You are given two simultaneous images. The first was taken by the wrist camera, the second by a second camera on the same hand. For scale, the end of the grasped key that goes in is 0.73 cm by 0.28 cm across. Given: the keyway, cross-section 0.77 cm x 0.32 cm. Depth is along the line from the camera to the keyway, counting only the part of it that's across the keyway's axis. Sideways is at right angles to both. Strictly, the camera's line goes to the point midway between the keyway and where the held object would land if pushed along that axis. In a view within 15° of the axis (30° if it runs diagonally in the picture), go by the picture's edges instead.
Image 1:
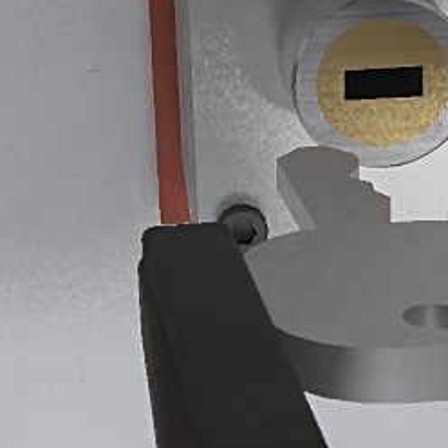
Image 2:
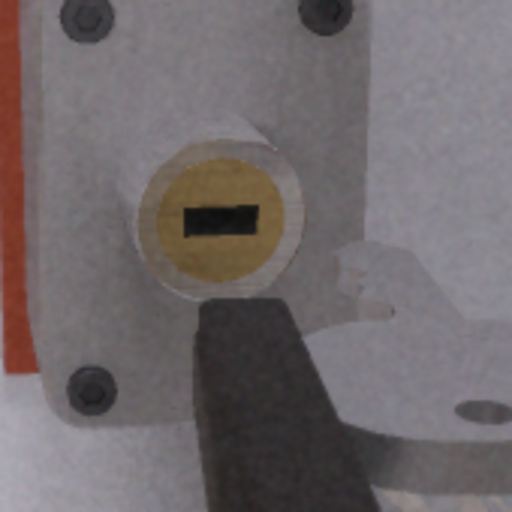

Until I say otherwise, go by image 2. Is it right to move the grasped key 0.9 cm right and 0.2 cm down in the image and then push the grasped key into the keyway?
Not yet. That move goes the wrong way. Swing the grasped key's back end 4.5° right, pivoting on its tip. Shift the grasped key 0.9 cm left and 0.2 cm down in the image. Then guide it straight in.

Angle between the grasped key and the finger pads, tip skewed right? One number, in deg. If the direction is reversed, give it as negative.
0.0

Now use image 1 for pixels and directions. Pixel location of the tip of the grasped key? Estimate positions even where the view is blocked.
(311, 161)

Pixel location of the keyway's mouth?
(383, 83)

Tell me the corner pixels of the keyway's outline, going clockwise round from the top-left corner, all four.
(343, 70), (422, 65), (422, 96), (344, 100)

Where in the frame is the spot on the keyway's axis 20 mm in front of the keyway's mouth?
(421, 140)

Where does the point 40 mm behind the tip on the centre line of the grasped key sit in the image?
(435, 345)

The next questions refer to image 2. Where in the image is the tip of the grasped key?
(363, 256)

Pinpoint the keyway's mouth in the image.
(221, 220)

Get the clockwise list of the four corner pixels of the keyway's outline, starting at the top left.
(183, 207), (258, 204), (257, 234), (183, 237)

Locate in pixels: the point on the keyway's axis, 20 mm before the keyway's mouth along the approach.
(263, 283)

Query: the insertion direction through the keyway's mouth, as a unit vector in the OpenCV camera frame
[-0.08, -0.26, 0.96]

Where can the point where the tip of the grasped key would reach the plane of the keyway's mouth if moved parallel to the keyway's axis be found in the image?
(312, 200)

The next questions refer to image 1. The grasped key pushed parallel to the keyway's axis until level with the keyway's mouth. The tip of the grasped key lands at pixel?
(288, 105)
